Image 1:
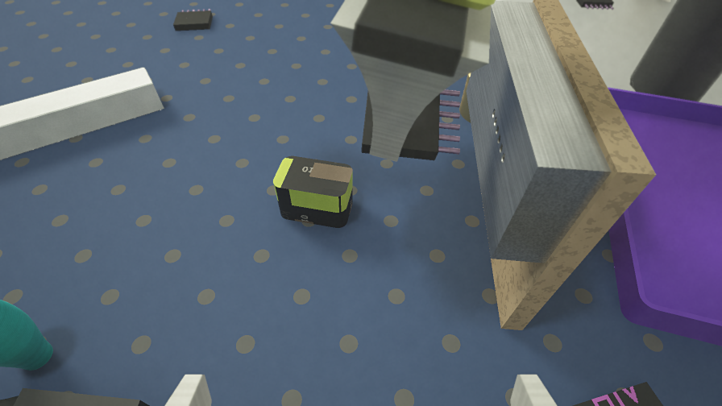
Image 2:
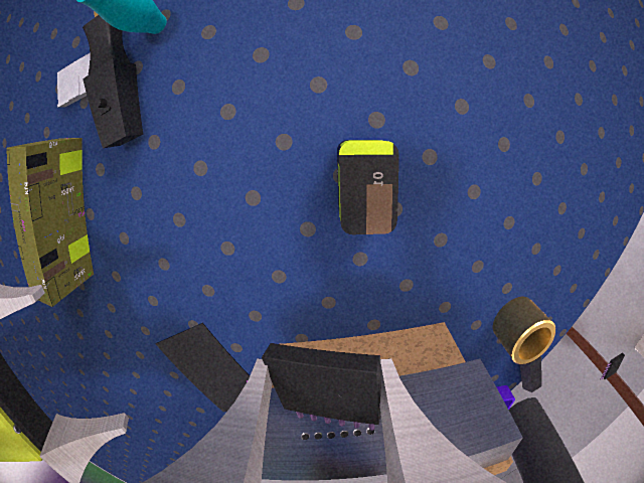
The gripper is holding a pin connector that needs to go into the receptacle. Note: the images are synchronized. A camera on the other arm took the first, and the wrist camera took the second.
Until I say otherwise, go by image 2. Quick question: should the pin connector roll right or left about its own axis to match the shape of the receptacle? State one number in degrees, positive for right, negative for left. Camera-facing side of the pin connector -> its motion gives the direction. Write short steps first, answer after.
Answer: Across its leading end, its midline runs from [298, 415] to [374, 428]
Matched to the receptacle, that would run from [296, 424] to [374, 418]
So it's rolled about 17° left
Final answer: 17
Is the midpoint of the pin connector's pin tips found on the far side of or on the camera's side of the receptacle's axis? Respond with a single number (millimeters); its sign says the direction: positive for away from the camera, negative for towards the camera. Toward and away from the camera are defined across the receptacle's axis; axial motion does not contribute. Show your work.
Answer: Image 2: leading end at [335, 422], receptacle at [337, 434]
Image 1: leading end at [459, 121], receptacle at [498, 134]
Let g be the gap along the axis, d the offset away from image 2's camera, and s the offset to the right in image 2
s ≈ 0.1 mm
In image 2 it looks 4.4 mm out along the axis: 0.52 g + 0.85 d = 4.4
In image 1 it looks 14.1 mm out along the axis: 0.96 g + 0.13 d + 0.24 s = 14.1
Solving: g = 15.2 mm, d = -4.1 mm
Final answer: -4.1
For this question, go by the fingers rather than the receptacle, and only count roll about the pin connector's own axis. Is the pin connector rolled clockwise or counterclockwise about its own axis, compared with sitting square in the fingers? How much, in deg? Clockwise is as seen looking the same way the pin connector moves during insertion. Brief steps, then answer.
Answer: Across its leading end, its midline runs from [298, 415] to [374, 428]
Square in the fingers, that would run from [296, 424] to [374, 418]
So it's rolled about 17° clockwise
Final answer: clockwise, 17°
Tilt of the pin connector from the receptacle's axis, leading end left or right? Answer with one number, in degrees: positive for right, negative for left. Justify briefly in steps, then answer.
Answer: Leading end at [335, 422]
30 mm back along its center line: [321, 368]
If it were straight, that would be at [322, 364]
The difference has a component of 1.8 px left
At about 3.67 px/mm, that's 1.8 / 3.67 = 0.5 mm
Its rear end leans asin(0.5 / 30) = 1° that way, so its leading end points right
Final answer: 1
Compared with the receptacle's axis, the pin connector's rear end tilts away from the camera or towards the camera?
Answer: towards
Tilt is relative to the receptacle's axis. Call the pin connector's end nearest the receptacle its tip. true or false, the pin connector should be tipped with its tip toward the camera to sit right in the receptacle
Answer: true
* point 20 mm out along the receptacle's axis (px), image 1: [444, 130]
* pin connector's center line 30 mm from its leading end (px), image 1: [378, 113]
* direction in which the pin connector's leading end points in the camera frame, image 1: [0.99, 0.11, 0.00]
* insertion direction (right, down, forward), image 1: [1.00, 0.08, -0.05]
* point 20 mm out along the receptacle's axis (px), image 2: [331, 406]
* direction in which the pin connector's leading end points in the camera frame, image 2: [0.15, 0.91, 0.40]
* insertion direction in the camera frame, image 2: [0.14, 0.93, 0.35]
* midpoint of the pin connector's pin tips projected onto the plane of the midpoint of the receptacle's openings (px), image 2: [339, 442]
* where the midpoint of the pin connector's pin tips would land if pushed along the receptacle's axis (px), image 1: [500, 124]
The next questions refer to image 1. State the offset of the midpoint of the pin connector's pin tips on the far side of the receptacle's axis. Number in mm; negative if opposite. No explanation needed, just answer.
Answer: -1.8
